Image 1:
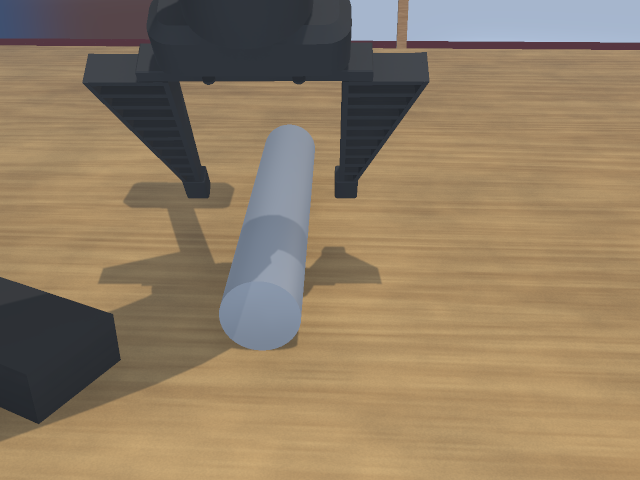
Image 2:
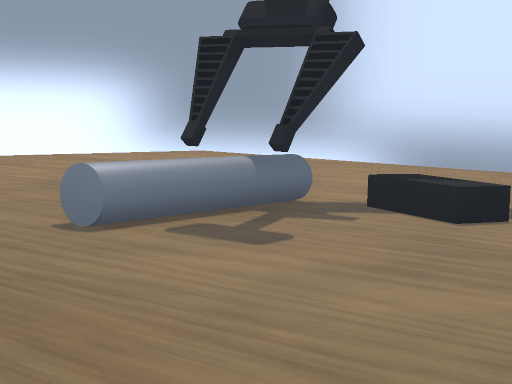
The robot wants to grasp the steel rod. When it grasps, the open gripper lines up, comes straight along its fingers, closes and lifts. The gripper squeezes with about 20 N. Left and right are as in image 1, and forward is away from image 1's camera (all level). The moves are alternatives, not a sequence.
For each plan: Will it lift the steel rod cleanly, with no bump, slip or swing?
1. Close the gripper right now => No
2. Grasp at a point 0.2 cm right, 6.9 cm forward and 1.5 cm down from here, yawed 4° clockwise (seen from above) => No
